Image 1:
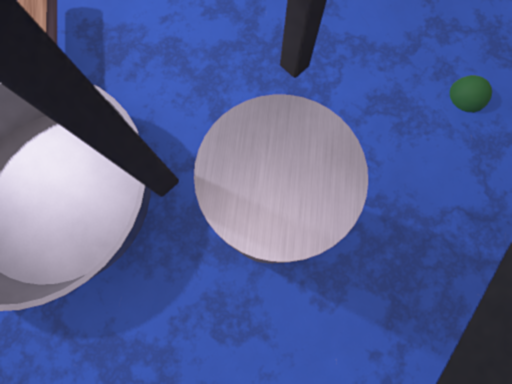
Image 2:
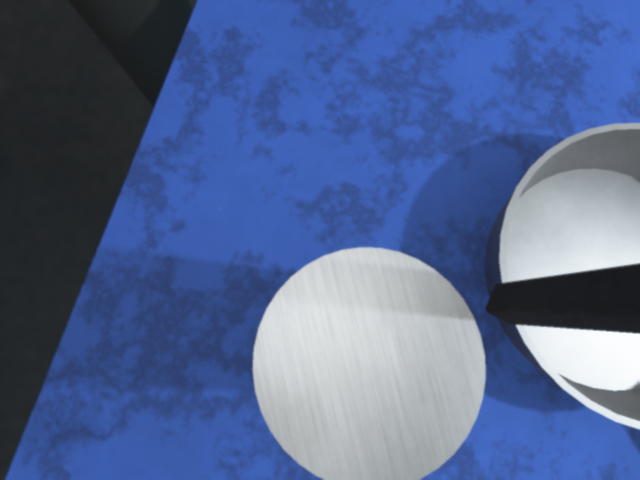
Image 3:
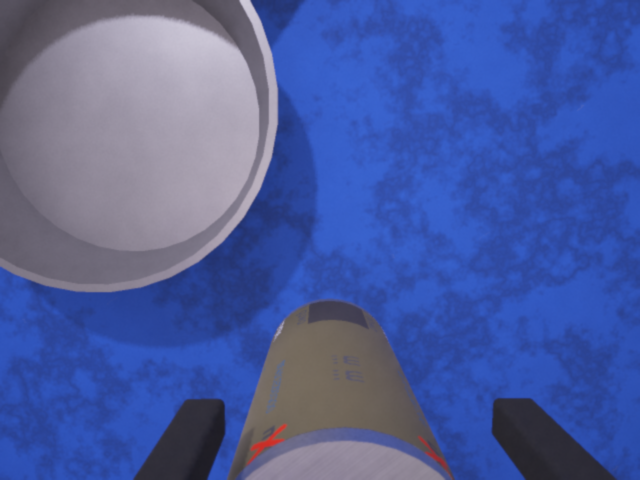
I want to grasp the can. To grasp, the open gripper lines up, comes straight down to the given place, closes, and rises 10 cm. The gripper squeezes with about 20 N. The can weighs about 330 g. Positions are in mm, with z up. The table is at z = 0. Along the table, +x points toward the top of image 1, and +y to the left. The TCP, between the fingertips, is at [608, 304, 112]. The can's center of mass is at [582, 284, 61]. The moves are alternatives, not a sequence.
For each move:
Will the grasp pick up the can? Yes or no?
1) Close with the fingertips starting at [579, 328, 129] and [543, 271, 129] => No
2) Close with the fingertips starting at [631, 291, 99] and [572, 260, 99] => No
